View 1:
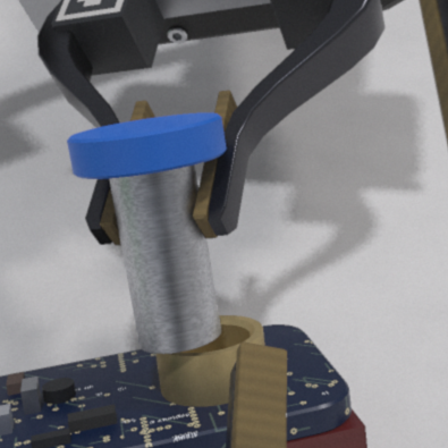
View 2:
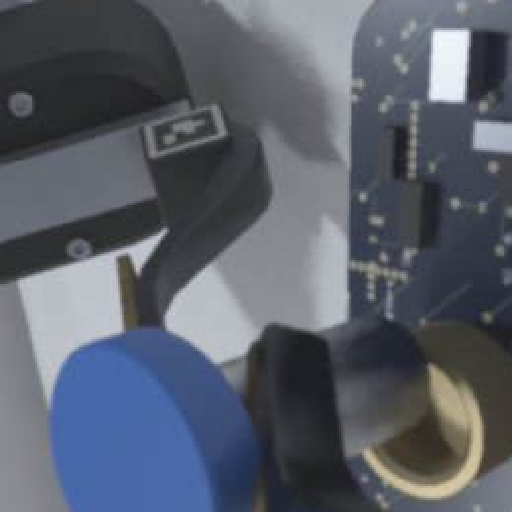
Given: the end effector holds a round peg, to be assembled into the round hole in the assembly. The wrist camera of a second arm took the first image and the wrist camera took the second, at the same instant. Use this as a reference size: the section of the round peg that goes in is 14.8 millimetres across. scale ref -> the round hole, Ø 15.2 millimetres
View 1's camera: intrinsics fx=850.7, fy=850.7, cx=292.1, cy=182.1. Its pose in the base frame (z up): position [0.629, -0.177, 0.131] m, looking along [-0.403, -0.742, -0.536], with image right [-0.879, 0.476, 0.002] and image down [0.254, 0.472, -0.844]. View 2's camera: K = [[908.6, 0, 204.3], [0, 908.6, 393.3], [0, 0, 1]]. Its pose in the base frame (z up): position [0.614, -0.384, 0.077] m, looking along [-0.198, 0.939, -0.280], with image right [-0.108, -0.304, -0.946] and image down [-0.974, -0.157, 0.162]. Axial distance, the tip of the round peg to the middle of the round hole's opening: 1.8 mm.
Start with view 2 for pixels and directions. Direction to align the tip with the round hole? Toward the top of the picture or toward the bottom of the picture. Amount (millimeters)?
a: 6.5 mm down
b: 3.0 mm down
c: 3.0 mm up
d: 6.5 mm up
a
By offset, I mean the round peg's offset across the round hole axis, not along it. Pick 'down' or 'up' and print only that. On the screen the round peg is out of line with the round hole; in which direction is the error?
up
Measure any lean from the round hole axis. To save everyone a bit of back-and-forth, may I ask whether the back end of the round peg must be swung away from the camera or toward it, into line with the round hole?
Away
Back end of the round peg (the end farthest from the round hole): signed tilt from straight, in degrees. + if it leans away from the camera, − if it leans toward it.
-2°
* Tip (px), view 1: (180, 337)
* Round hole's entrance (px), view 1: (208, 334)
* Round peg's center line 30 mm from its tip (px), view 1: (152, 173)
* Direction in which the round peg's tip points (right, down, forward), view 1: [0.14, 0.97, 0.18]
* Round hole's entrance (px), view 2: (410, 420)
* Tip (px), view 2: (379, 374)
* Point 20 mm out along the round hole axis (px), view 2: (295, 476)
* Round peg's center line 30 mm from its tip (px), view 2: (191, 450)
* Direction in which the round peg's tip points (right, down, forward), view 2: [0.75, -0.26, 0.61]
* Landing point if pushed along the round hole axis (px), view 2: (389, 370)
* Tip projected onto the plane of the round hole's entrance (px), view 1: (181, 346)
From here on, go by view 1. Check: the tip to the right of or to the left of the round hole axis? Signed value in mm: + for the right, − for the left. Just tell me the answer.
-5.1
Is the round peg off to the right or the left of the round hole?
It's off to the left.
